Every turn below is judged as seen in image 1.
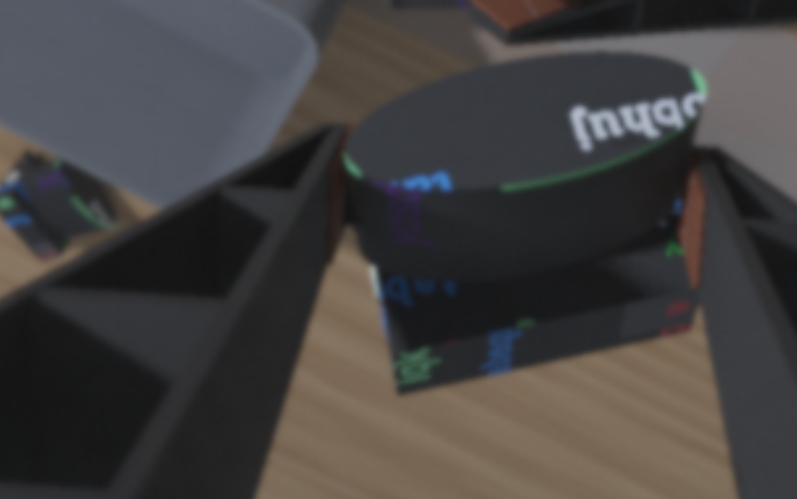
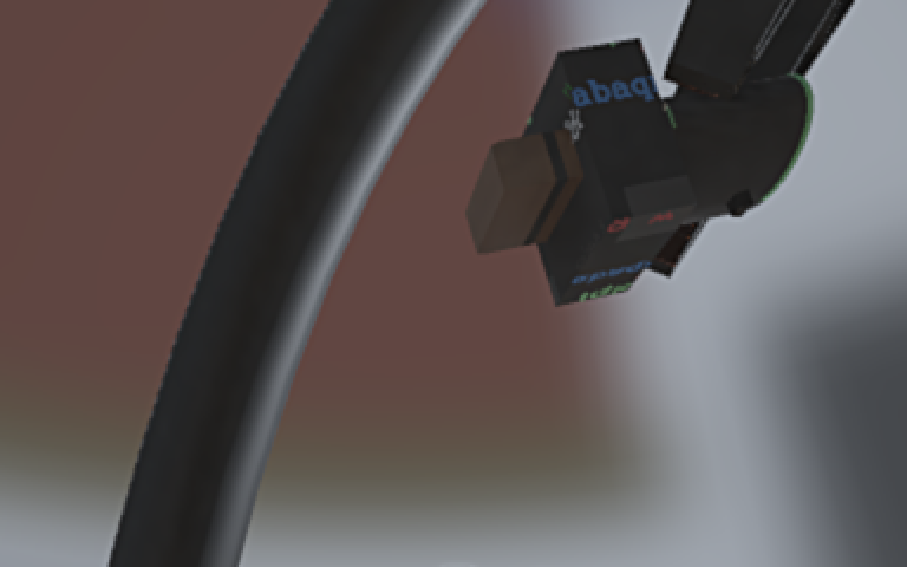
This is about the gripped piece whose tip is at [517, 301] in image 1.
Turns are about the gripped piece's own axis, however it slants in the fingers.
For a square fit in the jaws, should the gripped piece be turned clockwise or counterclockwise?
Clockwise
